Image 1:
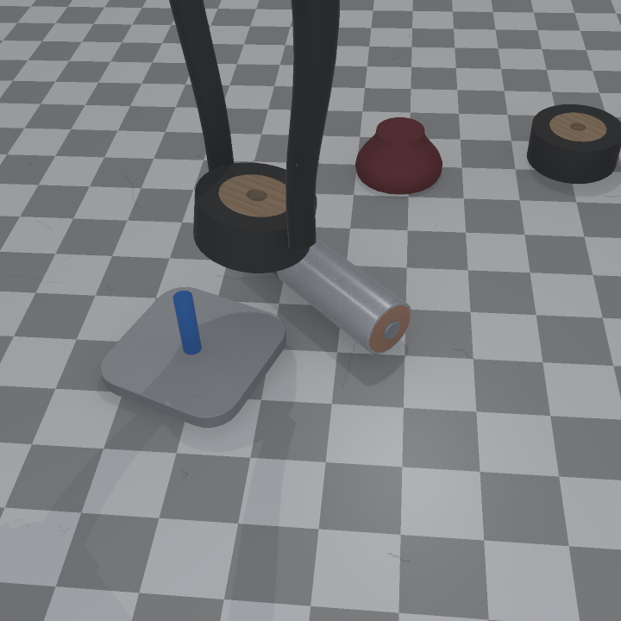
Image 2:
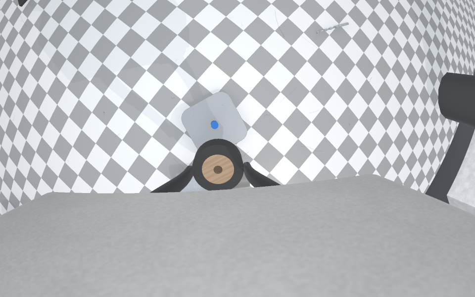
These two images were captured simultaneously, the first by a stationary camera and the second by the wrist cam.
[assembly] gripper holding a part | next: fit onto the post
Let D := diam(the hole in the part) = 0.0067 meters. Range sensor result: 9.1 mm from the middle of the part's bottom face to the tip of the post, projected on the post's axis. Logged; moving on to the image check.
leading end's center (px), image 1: (252, 237)
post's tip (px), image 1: (182, 297)
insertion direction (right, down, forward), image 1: [0.03, 0.73, 0.69]
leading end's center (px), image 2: (218, 161)
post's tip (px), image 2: (214, 125)
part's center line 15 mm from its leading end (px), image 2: (218, 168)
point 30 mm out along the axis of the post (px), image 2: (215, 127)
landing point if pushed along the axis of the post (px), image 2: (217, 158)
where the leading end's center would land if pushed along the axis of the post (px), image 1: (254, 258)

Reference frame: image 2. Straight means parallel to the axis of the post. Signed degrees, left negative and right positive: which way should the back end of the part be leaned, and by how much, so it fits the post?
+3°

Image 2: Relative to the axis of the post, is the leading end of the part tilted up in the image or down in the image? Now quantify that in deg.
up, 9 degrees

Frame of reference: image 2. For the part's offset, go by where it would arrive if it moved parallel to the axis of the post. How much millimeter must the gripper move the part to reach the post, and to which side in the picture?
2.3 mm to the left

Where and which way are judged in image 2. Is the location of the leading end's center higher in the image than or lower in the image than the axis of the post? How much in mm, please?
lower, 29.0 mm

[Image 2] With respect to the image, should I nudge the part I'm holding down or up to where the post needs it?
up
